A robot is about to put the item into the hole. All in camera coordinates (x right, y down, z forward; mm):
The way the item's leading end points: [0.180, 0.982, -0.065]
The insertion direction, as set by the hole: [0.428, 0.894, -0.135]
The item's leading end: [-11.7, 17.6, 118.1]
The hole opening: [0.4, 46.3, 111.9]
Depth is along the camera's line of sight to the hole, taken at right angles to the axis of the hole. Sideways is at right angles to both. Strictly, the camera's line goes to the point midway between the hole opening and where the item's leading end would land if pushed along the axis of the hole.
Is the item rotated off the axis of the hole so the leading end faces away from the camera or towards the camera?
Away

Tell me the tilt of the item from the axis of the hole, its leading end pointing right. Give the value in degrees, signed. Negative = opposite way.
-14.4

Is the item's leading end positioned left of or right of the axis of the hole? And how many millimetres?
Right, 1.8 mm

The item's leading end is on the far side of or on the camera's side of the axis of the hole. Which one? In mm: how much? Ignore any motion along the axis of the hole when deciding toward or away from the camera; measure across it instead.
Far side, 1.7 mm
